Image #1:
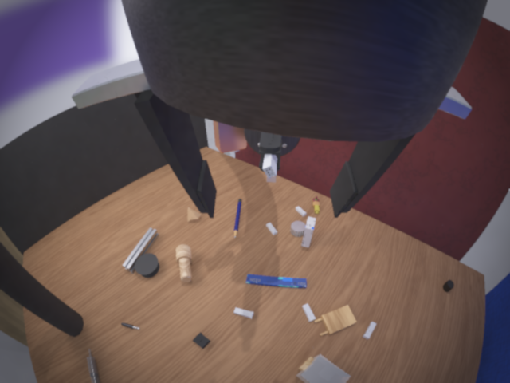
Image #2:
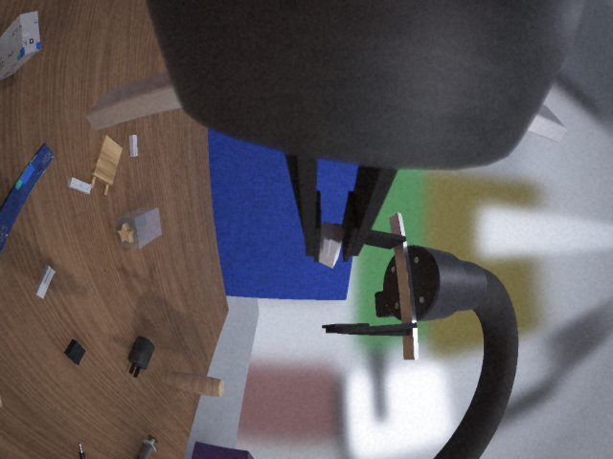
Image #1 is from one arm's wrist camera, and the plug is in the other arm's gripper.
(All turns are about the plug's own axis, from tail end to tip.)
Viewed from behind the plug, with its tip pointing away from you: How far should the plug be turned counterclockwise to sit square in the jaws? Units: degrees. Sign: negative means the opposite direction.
29
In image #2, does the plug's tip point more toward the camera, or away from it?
away
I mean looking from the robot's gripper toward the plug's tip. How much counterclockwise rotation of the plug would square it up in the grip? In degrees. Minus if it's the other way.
29
